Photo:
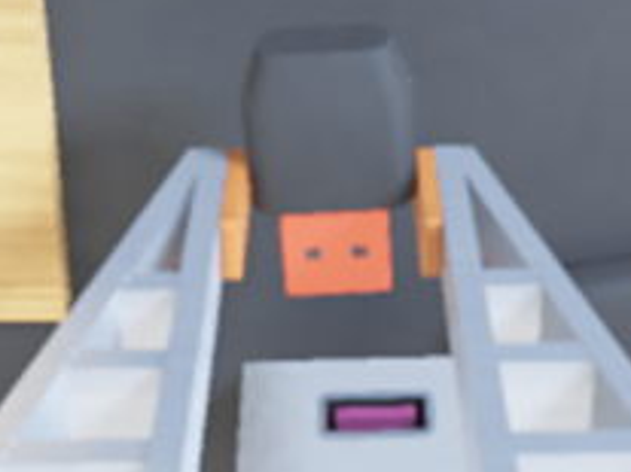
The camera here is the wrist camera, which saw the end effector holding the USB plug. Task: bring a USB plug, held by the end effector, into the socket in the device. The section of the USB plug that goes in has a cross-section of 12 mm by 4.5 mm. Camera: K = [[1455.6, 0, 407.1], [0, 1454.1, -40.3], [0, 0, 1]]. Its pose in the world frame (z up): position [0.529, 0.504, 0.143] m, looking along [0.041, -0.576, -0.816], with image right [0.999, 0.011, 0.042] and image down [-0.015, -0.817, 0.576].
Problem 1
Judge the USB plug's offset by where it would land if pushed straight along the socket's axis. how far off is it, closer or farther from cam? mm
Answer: farther, 3 mm
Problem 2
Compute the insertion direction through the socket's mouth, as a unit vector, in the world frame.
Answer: [0.00, -1.00, 0.00]
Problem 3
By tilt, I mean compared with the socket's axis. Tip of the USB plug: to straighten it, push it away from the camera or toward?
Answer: Away
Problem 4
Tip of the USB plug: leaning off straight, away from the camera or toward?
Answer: Toward
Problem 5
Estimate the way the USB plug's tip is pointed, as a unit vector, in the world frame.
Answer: [0.04, -0.98, 0.19]
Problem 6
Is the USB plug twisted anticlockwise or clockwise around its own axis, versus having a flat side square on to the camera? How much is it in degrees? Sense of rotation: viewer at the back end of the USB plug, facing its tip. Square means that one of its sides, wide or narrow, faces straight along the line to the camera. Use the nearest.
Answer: Clockwise, 3°
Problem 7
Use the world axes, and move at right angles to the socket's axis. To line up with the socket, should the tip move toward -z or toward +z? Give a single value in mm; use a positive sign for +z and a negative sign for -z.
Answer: +3
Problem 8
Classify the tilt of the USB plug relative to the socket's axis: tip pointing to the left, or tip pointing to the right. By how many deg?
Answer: Right, 2°
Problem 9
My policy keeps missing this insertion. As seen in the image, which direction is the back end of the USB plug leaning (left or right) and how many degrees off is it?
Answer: Left, 2 degrees
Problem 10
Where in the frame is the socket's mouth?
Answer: (376, 414)
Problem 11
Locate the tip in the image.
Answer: (339, 281)
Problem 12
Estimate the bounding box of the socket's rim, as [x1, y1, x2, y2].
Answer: [324, 395, 428, 433]
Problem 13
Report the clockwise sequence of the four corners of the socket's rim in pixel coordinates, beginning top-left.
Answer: (324, 398), (426, 395), (428, 430), (324, 433)
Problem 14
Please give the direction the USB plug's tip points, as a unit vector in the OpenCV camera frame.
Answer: [0.04, 0.91, 0.41]
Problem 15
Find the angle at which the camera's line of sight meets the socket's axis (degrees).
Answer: 37°
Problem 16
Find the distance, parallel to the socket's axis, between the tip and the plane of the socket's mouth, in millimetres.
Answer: 21 mm
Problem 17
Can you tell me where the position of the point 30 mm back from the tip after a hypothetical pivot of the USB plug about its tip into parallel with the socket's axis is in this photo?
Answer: (334, 84)
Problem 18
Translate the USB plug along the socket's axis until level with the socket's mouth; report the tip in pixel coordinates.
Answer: (342, 396)
